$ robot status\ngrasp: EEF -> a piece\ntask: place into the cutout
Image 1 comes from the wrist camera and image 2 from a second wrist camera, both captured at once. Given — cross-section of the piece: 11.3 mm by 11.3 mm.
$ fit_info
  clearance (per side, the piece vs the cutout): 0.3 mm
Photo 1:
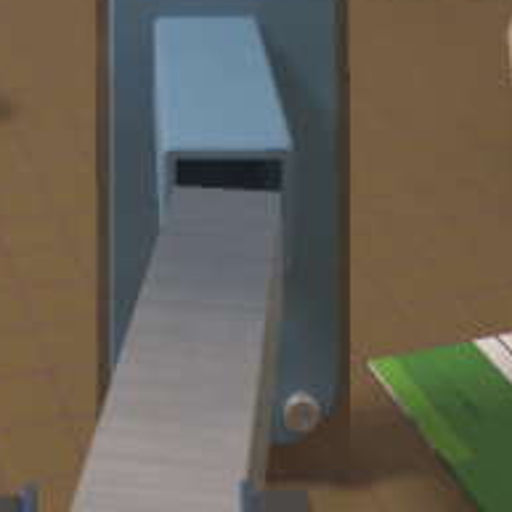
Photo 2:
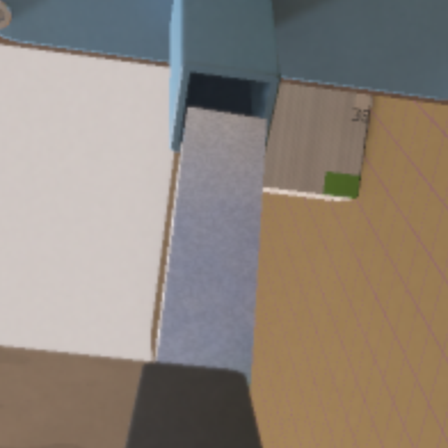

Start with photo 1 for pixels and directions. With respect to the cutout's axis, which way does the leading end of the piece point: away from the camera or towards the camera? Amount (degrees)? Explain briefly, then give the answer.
Leading end at (228,243)
30 mm back along its center line: (195,407)
If it were straight, that would be at (256,432)
The difference has a component of 30.3 px towards the camera
At about 12.07 px/mm, that's 30.3 / 12.07 = 2.5 mm
Its back end leans asin(2.5 / 30) = 5° that way, so its leading end points away from the camera
=> Away, 5°

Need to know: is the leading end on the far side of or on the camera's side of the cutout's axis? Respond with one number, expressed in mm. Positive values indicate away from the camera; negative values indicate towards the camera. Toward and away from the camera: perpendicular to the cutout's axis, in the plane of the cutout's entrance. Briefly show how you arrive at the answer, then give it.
Photo 1: leading end at (228,243), cutout at (229,213)
Photo 2: leading end at (221,143), cutout at (223,114)
Let g be the gap along the axis, d the offset away from photo 1's camera, and s the offset to the right in photo 1
s ≈ -0.6 mm
In photo 1 it looks 2.8 mm out along the axis: 0.45 g + 0.89 d = 2.8
In photo 2 it looks -0.6 mm across the axis (right is positive): 1.0 d + 0.06 s = -0.6
Solving: g = 7.3 mm, d = -0.6 mm
=> -0.6

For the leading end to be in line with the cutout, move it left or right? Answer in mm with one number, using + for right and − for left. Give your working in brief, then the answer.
Leading end at (228,243), cutout at (229,213)
Gap along the axis ≈ 7.3 mm
Pushed straight in, it lands at (223,209)
Its miss has a component of 5.3 px left
Scale that way ≈ 8.98 px/mm
Offset = 5.3 / 8.98 = 0.6 mm
=> +0.6

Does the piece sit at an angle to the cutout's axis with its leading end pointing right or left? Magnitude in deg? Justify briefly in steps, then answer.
Leading end at (228,243)
30 mm back along its center line: (195,407)
If it were straight, that would be at (256,432)
The difference has a component of 56.5 px left
At about 12.06 px/mm, that's 56.5 / 12.06 = 4.7 mm
Its back end leans asin(4.7 / 30) = 9° that way, so its leading end points right
=> Right, 9°
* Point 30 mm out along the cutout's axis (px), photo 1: (255,382)
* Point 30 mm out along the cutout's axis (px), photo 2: (229,230)
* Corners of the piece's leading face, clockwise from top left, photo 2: (187,105), (266,118), (252,179), (178,167)
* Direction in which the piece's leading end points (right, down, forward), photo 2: [0.07, -0.82, 0.57]
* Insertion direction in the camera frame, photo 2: [-0.01, -0.72, 0.69]
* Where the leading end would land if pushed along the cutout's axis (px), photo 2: (220,118)
